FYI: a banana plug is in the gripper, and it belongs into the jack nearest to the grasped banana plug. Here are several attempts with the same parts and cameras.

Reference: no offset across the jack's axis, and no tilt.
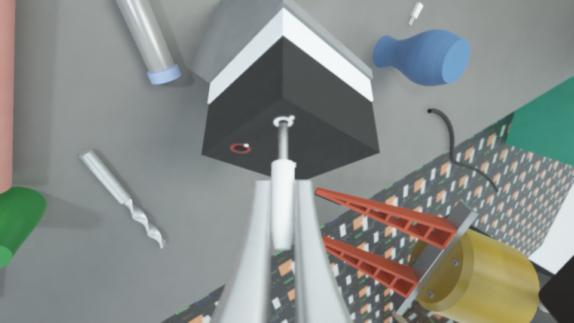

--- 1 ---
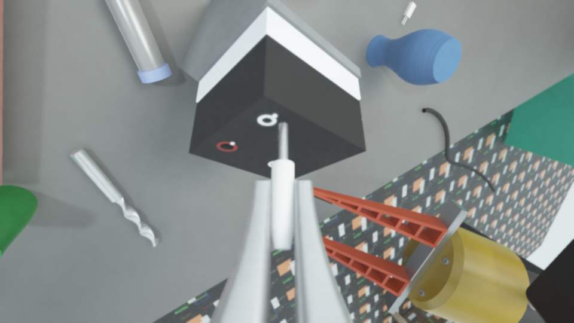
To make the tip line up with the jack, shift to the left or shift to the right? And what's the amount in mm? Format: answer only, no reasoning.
6.7 mm left

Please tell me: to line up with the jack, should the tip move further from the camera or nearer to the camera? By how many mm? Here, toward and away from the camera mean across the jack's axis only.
0.6 mm further

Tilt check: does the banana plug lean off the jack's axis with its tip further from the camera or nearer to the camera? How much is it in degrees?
0°

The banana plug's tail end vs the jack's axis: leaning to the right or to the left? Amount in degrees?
0°
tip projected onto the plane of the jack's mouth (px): (283, 120)
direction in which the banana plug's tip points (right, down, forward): [0.00, -0.91, 0.42]

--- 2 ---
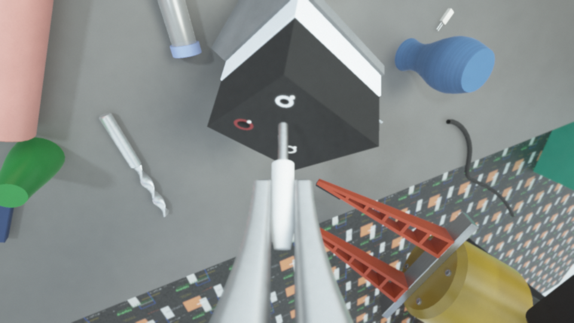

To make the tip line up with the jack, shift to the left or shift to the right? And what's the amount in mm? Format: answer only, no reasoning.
1.2 mm left

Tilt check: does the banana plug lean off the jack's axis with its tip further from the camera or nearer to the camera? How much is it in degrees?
1° further

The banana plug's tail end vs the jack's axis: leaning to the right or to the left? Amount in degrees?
8° right
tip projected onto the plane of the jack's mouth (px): (287, 101)
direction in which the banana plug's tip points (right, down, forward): [0.00, -0.91, 0.42]

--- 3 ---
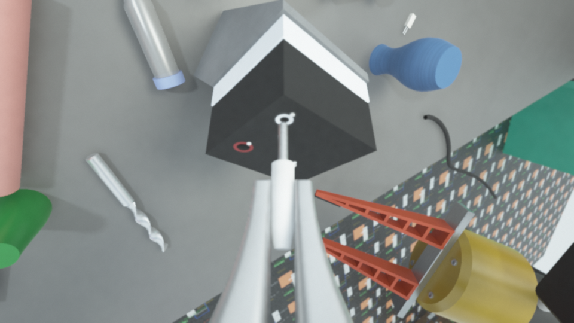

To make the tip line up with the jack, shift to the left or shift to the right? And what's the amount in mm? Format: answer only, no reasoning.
0.5 mm right

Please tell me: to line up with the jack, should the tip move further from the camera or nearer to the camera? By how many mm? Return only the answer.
4.7 mm further

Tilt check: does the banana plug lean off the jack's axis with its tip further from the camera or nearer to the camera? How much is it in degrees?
2° nearer

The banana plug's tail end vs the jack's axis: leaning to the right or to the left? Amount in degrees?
0°
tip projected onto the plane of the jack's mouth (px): (283, 113)
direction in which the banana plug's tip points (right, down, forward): [0.00, -0.91, 0.42]

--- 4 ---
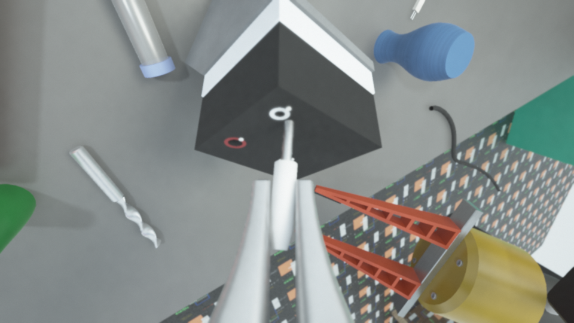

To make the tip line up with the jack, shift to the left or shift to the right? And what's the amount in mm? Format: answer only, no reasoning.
3.7 mm left

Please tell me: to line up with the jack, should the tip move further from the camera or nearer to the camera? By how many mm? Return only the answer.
4.4 mm nearer

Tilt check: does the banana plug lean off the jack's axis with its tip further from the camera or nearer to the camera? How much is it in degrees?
6° nearer

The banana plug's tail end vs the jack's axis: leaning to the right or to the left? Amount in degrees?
4° left
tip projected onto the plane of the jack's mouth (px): (289, 120)
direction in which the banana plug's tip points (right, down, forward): [0.07, -0.94, 0.32]

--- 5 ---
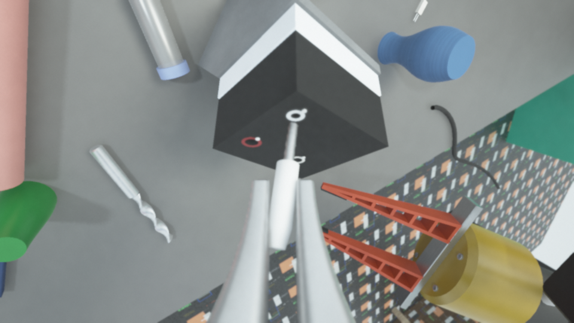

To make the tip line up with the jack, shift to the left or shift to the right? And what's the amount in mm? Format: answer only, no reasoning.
1.1 mm right

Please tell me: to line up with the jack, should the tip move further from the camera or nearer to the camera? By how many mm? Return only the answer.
0.9 mm further

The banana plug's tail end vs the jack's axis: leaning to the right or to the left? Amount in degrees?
7° left
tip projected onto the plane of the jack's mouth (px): (293, 114)
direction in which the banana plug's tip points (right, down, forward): [0.12, -0.90, 0.41]

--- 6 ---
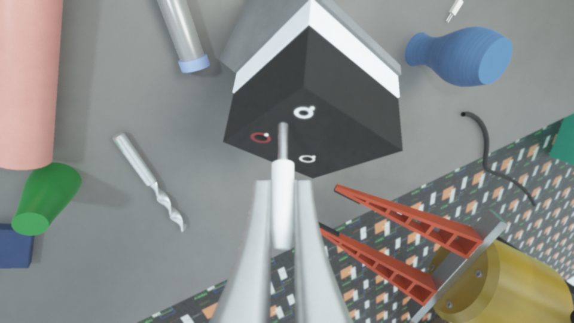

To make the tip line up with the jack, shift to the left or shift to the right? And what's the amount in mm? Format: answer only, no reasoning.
7.8 mm right

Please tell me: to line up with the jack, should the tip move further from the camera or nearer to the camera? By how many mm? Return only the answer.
2.1 mm nearer

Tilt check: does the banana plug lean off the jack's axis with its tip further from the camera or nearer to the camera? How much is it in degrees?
1° further

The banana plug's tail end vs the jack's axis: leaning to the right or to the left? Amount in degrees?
5° right
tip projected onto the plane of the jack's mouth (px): (284, 113)
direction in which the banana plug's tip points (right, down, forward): [0.00, -0.91, 0.42]

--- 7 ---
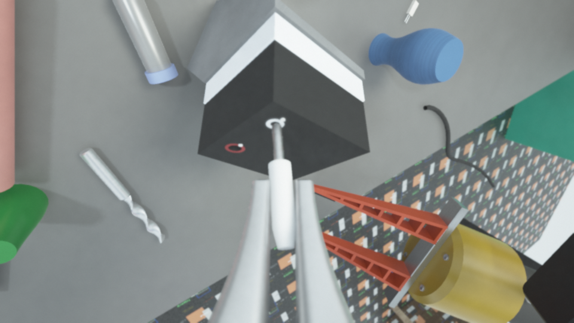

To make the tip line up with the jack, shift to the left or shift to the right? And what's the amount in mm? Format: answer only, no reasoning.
0.6 mm left

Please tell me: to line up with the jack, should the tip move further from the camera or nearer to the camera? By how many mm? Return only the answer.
3.3 mm further

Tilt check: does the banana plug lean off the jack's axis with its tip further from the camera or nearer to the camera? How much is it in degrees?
4° further

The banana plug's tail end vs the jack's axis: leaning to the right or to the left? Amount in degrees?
5° right
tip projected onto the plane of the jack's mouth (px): (276, 119)
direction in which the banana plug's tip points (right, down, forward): [-0.08, -0.89, 0.45]
